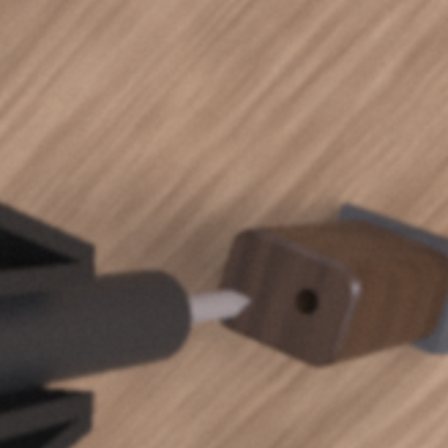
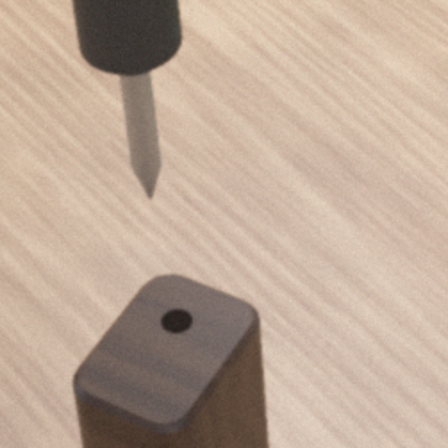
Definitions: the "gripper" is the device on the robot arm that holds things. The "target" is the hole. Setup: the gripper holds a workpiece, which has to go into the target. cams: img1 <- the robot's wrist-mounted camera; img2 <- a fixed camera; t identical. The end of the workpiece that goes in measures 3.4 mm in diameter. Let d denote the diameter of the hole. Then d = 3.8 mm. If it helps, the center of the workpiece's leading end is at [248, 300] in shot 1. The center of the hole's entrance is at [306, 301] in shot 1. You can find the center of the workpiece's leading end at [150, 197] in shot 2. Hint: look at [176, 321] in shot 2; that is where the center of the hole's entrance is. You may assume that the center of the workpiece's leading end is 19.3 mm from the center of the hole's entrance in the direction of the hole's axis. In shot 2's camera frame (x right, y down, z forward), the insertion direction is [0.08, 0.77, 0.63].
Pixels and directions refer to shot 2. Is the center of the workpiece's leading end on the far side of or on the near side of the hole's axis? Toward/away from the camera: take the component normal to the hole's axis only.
far side
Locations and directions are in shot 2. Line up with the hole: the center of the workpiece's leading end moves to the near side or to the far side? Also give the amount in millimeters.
near side, 1.5 mm
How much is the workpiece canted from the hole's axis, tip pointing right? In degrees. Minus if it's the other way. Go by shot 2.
1
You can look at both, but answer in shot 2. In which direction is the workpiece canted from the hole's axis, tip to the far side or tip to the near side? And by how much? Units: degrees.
0 degrees
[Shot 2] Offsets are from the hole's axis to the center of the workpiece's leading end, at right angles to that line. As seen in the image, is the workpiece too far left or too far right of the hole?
Too far left
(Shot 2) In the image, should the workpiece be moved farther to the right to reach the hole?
Yes
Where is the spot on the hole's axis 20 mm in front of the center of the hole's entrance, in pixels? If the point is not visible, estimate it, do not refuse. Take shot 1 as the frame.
[238, 314]
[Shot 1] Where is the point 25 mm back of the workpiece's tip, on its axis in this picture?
[144, 316]
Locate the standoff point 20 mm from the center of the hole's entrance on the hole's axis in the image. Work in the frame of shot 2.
[163, 201]
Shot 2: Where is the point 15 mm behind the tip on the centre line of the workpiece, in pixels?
[138, 99]
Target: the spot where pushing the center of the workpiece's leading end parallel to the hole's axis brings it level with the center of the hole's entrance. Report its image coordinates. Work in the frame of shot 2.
[163, 312]
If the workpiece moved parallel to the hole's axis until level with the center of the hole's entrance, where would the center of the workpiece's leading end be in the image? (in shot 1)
[313, 289]
